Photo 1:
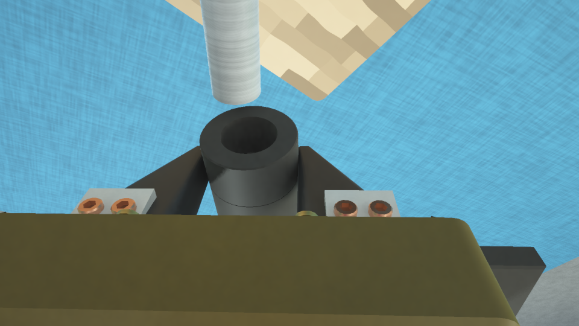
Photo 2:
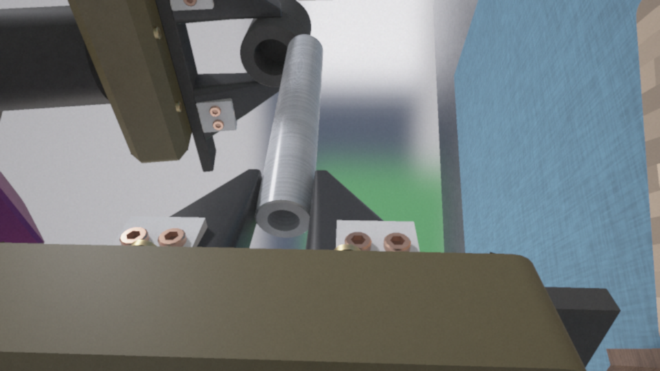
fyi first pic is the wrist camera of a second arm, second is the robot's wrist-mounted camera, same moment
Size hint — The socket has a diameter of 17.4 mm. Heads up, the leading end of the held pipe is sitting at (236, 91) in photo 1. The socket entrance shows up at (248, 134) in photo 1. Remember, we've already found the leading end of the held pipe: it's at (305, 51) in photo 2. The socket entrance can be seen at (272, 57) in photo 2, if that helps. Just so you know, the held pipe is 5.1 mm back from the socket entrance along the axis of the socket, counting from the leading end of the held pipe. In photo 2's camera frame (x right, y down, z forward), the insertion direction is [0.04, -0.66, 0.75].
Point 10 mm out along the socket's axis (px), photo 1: (245, 107)
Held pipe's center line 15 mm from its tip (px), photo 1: (233, 47)
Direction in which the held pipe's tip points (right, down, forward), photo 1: [-0.04, 0.72, 0.69]
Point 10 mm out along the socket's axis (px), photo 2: (269, 67)
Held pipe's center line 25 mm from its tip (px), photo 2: (301, 82)
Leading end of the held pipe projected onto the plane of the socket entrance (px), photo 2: (306, 46)
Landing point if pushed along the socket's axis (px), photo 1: (238, 104)
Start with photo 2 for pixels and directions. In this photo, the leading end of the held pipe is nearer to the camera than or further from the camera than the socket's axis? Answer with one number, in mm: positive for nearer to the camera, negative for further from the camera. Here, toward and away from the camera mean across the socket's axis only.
9.8
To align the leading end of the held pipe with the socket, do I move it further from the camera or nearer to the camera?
Further
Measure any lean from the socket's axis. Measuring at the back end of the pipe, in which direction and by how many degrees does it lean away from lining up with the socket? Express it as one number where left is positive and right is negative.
-1.9°
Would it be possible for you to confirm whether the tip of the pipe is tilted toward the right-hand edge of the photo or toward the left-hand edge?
It is tilted toward the left-hand edge.
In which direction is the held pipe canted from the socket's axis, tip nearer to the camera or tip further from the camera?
Nearer
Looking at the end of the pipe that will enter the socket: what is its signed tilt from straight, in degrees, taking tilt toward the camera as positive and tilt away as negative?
2.8°
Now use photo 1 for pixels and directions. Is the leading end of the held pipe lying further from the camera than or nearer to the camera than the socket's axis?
Further
